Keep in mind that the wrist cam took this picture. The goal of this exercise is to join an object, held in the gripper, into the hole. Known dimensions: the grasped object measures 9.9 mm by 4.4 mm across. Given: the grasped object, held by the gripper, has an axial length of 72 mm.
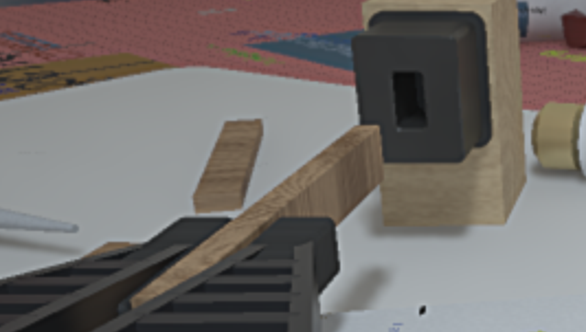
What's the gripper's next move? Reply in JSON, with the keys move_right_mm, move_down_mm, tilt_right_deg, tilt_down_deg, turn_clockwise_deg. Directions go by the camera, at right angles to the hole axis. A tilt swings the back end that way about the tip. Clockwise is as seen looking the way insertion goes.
{"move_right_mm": 0.9, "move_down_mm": -3.5, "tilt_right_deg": 2, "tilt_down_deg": 0, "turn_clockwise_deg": 0}
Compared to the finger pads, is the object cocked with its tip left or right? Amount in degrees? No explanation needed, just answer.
Right, 2°
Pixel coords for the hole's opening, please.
(408, 101)
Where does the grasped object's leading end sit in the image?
(369, 153)
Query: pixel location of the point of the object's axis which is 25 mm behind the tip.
(316, 199)
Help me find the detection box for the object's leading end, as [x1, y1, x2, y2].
[353, 125, 384, 180]
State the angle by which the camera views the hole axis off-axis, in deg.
20°
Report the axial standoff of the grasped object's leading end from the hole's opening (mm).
25 mm
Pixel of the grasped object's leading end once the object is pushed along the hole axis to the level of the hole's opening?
(406, 118)
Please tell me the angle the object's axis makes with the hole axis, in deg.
2°
